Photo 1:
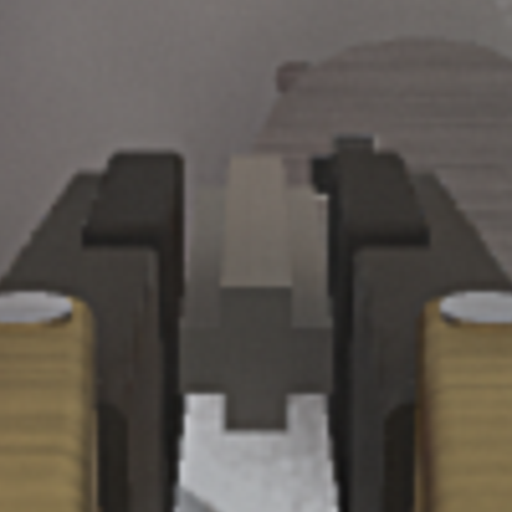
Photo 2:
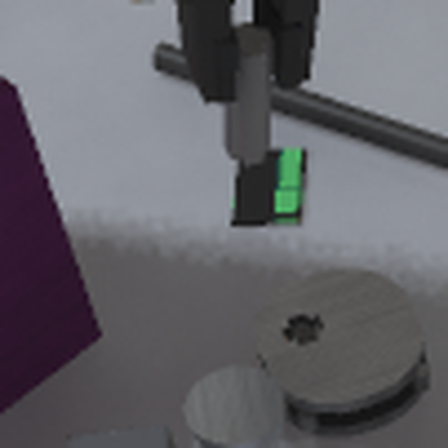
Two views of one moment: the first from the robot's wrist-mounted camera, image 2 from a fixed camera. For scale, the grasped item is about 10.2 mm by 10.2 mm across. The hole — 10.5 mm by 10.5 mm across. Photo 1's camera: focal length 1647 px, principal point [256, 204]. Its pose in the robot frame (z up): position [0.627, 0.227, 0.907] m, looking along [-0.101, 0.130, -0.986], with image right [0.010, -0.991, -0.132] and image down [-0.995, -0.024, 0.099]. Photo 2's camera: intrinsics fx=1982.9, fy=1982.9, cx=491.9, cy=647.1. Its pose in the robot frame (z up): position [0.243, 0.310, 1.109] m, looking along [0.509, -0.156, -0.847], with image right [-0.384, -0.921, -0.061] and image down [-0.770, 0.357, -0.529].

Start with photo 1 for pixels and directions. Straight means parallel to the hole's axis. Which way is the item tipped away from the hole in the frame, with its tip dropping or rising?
rising

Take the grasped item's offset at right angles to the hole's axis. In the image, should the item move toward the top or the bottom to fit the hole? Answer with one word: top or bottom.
bottom

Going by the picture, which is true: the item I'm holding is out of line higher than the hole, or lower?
higher

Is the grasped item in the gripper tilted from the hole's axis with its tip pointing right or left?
left
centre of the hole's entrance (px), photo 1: [352, 177]
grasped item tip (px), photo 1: [256, 213]
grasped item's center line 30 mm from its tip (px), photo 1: [256, 322]
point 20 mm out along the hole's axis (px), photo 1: [340, 191]
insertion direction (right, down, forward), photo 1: [0.13, -0.10, 0.99]
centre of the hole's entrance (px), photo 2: [302, 328]
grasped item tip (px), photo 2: [247, 148]
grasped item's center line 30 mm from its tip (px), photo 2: [248, 63]
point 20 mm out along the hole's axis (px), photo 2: [291, 278]
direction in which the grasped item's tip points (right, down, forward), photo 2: [-0.12, 0.44, 0.89]
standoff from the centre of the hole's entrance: 66 mm
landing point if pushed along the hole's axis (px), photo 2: [287, 327]
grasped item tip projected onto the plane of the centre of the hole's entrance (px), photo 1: [324, 159]
